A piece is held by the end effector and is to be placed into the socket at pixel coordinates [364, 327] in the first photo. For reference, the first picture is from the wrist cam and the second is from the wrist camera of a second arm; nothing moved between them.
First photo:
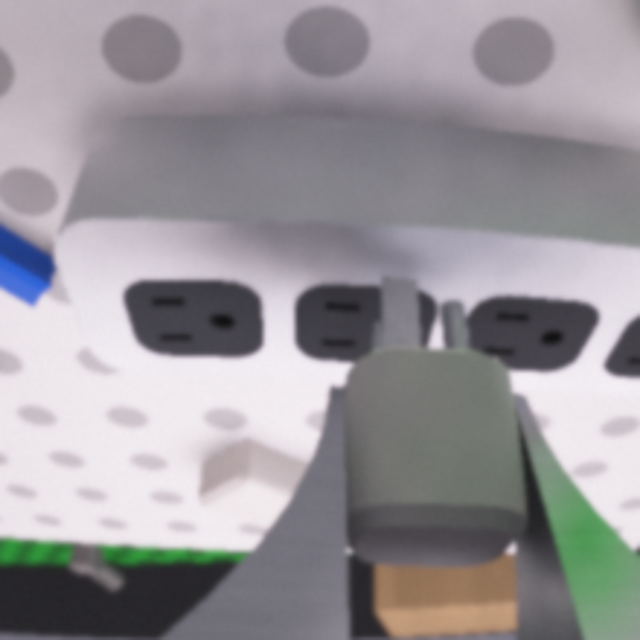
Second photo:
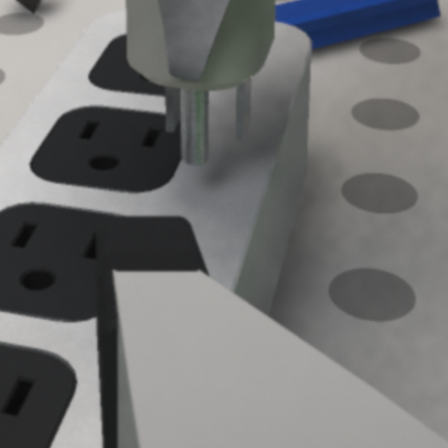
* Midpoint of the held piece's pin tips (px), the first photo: (421, 303)
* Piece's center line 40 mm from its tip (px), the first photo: (431, 501)
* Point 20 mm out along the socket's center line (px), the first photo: (365, 407)
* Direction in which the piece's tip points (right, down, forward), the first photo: [0.04, -0.87, 0.49]
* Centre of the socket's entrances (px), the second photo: (112, 146)
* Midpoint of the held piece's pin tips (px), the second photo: (202, 143)
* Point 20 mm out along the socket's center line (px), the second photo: (108, 53)
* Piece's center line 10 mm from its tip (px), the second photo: (202, 93)
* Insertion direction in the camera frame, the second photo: [0.06, 0.91, 0.42]
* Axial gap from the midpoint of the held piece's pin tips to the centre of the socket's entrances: 8.6 mm
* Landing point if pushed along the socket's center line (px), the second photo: (202, 184)
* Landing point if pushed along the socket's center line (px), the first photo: (418, 269)
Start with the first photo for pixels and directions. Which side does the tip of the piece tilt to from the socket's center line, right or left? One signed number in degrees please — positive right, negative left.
0.5
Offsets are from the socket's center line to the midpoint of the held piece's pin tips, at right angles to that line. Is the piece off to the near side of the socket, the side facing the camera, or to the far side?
near
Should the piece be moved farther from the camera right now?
Yes
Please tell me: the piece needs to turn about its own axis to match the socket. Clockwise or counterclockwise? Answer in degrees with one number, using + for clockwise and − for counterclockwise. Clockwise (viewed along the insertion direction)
0.0
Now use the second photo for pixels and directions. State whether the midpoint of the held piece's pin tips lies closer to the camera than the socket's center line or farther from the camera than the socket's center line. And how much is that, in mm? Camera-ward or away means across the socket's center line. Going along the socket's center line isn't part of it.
Closer, 13.8 mm
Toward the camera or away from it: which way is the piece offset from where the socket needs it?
Toward
